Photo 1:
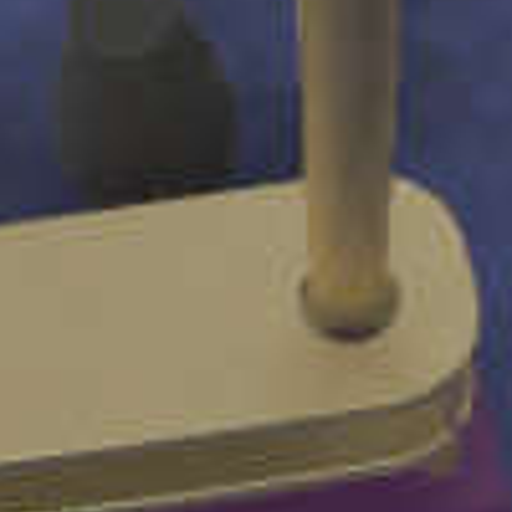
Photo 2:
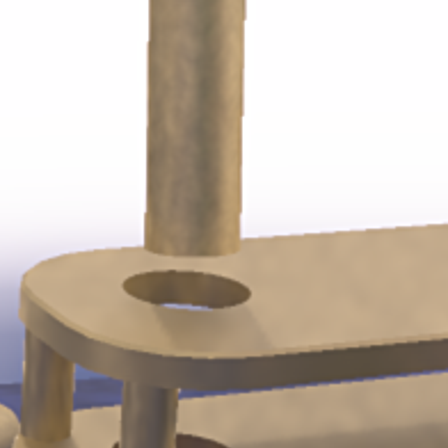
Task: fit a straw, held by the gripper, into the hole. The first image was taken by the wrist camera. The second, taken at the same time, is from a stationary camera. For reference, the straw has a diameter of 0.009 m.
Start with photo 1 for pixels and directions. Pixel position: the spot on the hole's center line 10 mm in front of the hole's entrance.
(347, 253)
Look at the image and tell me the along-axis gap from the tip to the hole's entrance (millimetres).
4.1
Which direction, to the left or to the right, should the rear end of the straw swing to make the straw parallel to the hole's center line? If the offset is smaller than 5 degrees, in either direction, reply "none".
none
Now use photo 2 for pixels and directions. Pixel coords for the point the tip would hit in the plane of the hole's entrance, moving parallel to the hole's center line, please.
(189, 291)
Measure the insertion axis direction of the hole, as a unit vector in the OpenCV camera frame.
[-0.06, 0.92, 0.38]
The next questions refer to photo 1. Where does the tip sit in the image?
(348, 276)
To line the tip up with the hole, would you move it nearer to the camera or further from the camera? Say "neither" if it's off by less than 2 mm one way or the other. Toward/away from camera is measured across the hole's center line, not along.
neither
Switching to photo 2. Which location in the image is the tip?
(192, 248)
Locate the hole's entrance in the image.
(186, 289)
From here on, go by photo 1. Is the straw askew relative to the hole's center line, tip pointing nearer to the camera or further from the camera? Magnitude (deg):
6 degrees further
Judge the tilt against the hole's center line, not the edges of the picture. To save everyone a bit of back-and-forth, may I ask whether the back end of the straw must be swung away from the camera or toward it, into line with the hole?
Away
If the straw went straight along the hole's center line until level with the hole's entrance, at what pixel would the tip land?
(349, 294)
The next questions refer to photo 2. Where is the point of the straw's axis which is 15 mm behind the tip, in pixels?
(195, 85)
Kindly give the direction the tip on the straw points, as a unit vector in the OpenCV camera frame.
[-0.01, 0.96, 0.29]
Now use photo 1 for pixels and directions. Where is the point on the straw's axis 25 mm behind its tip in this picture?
(348, 173)
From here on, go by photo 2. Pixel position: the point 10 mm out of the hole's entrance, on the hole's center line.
(194, 185)
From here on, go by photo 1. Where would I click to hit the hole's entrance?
(349, 298)
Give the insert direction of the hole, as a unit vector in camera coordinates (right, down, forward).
[0.02, 0.62, 0.78]
